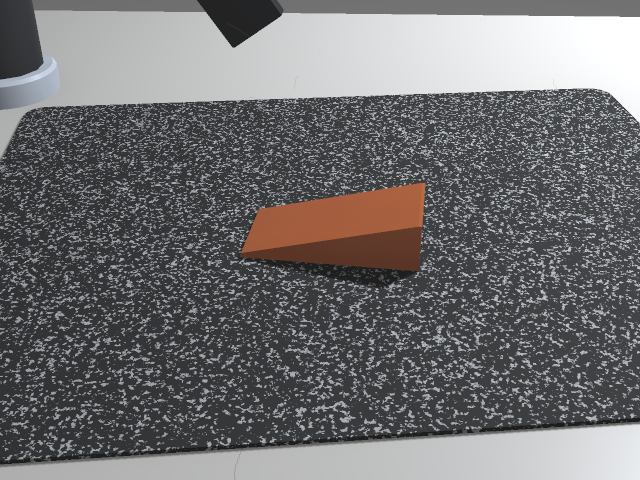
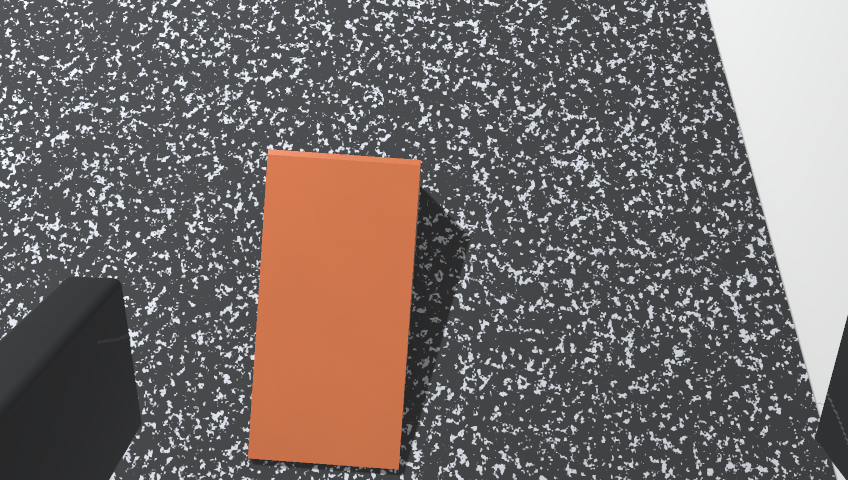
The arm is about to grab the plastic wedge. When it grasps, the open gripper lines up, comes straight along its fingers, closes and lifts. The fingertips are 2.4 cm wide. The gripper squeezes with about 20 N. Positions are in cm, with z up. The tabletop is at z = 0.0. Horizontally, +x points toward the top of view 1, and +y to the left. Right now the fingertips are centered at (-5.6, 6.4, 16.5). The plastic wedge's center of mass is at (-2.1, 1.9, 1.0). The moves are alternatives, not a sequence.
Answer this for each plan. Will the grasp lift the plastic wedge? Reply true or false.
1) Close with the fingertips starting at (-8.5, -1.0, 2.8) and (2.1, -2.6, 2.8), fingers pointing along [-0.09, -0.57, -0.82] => true
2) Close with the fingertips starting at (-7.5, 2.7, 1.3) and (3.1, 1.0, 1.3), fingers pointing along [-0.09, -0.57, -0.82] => true
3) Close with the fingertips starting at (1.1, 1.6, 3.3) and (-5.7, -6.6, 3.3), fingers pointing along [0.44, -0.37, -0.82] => false
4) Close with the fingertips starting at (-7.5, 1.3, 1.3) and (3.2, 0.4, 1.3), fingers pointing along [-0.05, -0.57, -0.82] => true
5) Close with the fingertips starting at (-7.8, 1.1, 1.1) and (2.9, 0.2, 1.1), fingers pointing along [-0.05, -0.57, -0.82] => true
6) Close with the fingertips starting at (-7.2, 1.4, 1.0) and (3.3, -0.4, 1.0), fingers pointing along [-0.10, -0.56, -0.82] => true
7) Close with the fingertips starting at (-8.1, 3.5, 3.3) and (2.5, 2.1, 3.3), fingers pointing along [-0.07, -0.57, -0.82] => false
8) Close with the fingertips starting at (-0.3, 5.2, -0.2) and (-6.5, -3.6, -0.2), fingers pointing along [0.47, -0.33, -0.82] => false
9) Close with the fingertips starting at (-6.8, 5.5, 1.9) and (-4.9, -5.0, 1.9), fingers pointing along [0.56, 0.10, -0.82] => false
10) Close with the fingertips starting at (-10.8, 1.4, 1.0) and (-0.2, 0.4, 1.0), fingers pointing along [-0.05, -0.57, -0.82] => false
